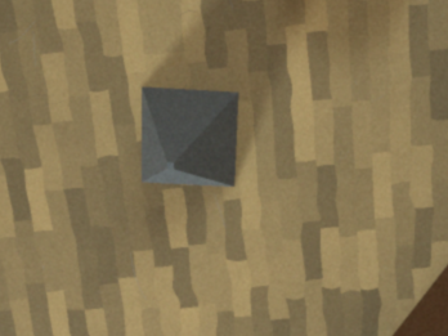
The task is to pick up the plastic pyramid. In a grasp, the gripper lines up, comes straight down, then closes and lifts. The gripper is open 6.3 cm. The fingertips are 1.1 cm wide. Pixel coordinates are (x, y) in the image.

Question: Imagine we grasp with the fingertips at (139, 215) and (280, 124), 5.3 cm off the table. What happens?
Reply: It slips out as the fingers close.
